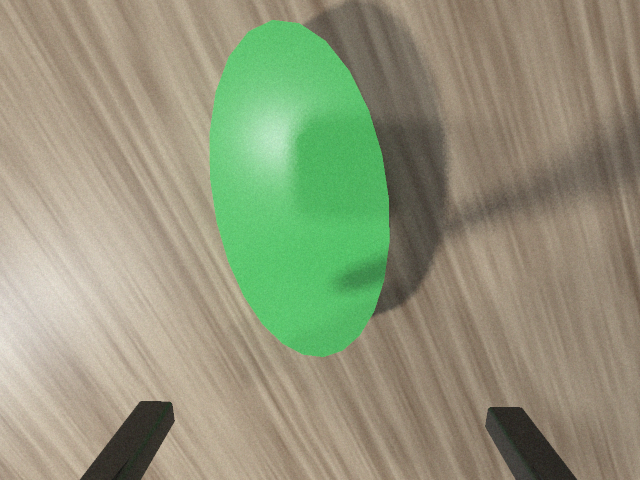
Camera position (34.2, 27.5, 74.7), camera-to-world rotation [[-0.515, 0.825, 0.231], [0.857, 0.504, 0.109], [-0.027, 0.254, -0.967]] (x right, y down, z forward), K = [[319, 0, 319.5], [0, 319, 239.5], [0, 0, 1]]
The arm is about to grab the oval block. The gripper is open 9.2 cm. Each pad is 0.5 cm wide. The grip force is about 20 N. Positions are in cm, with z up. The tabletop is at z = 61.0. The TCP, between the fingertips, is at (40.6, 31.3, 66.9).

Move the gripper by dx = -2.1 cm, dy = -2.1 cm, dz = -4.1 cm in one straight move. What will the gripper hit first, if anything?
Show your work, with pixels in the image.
Path of the gripper's tip: (327, 414) to (309, 273)
Height above the table: 5.9 cm to 1.8 cm
Nothing is in the way.
Answer: Nothing
